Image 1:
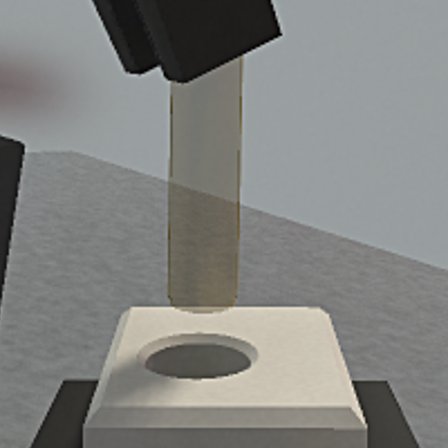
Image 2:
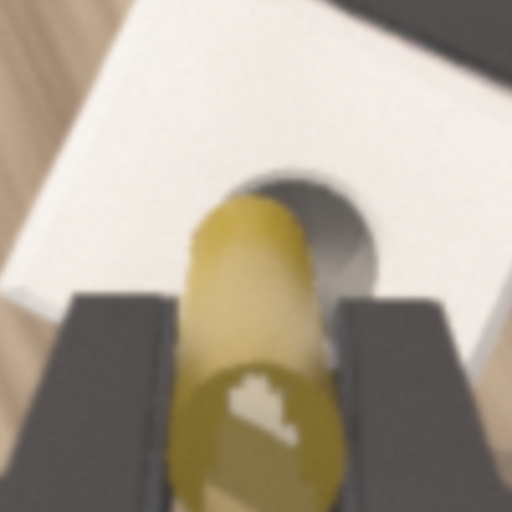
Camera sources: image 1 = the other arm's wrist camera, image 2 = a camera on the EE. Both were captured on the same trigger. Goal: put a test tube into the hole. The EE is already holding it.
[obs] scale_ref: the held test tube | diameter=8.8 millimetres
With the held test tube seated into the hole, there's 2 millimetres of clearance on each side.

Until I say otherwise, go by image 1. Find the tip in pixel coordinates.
(202, 302)
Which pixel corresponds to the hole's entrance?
(198, 354)
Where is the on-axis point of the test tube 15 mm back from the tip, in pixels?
(204, 182)
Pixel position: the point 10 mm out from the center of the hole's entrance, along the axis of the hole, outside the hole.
(198, 272)
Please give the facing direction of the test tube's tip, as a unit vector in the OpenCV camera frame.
[-0.02, 1.00, 0.05]
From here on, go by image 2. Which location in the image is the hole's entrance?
(293, 269)
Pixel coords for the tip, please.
(248, 256)
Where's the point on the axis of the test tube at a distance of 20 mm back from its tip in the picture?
(251, 325)
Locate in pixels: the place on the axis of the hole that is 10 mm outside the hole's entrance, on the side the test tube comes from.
(294, 303)
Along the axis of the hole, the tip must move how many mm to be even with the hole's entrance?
5.1 mm
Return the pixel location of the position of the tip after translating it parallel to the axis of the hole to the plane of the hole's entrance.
(249, 240)
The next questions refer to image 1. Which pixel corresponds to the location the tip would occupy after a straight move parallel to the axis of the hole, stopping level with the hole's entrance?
(202, 343)
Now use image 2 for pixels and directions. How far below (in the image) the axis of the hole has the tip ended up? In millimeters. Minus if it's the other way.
-2.1
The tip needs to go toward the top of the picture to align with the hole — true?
No
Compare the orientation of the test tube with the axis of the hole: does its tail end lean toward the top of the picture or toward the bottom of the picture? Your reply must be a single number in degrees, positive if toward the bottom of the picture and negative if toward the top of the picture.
-1
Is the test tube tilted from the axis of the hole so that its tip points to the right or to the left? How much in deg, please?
Left, 1°
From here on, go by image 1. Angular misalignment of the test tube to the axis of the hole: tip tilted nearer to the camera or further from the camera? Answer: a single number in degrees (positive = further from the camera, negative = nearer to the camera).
1
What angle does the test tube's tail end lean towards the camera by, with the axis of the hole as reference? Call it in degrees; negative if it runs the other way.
1
